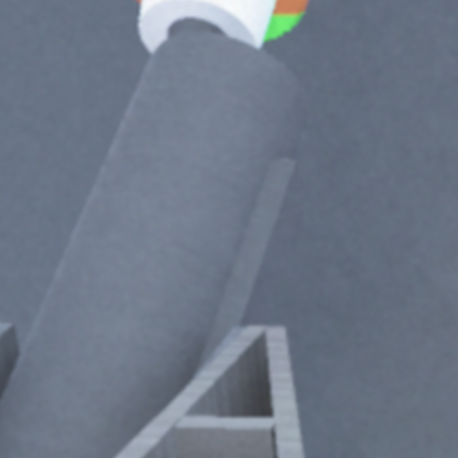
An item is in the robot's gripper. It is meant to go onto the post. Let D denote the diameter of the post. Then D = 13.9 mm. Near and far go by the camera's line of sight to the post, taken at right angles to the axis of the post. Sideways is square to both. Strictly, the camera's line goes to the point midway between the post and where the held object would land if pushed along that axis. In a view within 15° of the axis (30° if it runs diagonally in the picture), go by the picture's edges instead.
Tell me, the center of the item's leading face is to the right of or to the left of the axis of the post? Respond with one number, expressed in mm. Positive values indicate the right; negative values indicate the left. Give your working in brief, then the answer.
Leading end at (231, 89), post at (189, 81)
Gap along the axis ≈ 1.2 mm
Pushed straight on, it lands at (233, 80)
Its miss has a component of 43.0 px to the right
Scale that way ≈ 9.88 px/mm
Offset = 43.0 / 9.88 = 4.4 mm
Answer: +4.4
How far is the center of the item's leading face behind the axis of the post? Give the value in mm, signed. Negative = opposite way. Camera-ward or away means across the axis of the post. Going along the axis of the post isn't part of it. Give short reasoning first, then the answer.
Leading end at (231, 89), post at (189, 81)
Gap along the axis ≈ 1.2 mm
Pushed straight on, it lands at (233, 80)
Its miss has a component of 12.1 px toward the viewer
Scale that way ≈ 6.06 px/mm
Offset = 12.1 / 6.06 = 2.0 mm
Answer: -2.0
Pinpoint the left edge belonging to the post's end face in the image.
(169, 75)
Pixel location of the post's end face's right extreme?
(209, 86)
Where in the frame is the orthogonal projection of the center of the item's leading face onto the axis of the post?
(187, 89)
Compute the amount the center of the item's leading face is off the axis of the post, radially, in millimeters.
4.8
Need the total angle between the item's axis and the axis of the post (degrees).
7
